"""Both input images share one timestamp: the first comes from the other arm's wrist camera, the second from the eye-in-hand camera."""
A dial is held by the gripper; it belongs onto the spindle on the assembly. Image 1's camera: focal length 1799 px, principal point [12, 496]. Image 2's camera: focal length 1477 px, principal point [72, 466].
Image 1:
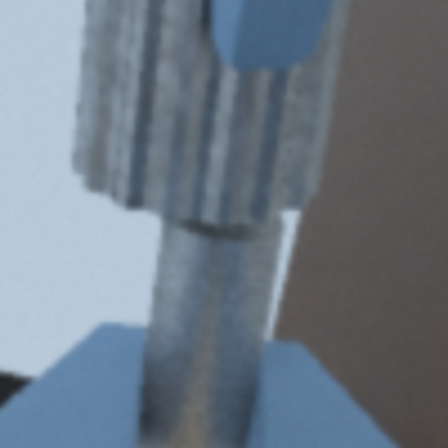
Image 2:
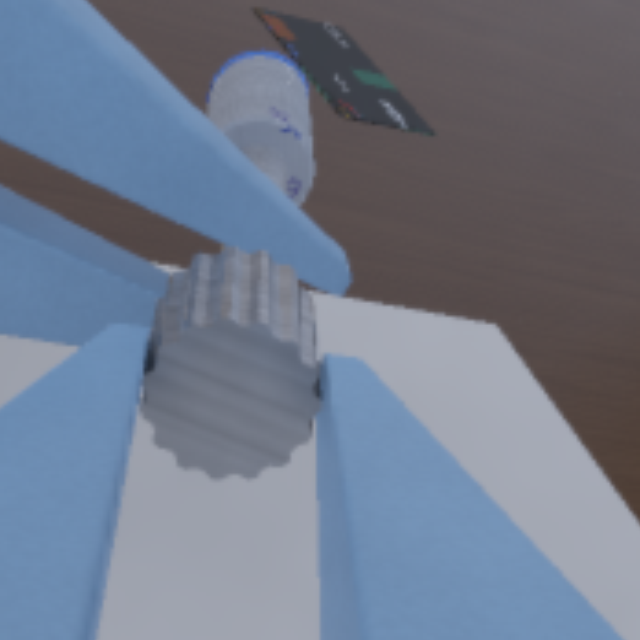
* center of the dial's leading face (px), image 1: [194, 175]
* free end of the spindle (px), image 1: [226, 204]
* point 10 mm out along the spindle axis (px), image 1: [249, 49]
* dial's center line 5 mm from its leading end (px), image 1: [204, 96]
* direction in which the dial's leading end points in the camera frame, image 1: [-0.07, 0.85, 0.53]
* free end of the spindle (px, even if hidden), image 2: [253, 345]
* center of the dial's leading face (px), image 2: [234, 322]
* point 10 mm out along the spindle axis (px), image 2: [252, 391]
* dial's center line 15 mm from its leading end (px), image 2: [230, 391]
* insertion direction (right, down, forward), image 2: [0.11, -0.48, 0.87]
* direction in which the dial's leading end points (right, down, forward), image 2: [0.12, -0.47, 0.87]
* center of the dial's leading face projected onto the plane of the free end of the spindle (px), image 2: [235, 310]
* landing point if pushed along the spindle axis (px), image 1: [188, 219]
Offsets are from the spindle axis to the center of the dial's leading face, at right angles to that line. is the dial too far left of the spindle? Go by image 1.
yes
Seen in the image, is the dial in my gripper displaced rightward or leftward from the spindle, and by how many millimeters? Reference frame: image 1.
Leftward, 2.2 mm
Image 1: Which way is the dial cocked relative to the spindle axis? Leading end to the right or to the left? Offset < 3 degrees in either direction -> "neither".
neither
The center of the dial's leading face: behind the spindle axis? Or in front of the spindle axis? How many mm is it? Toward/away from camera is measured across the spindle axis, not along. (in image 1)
in front, 3.4 mm
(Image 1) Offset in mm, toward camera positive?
3.4 mm
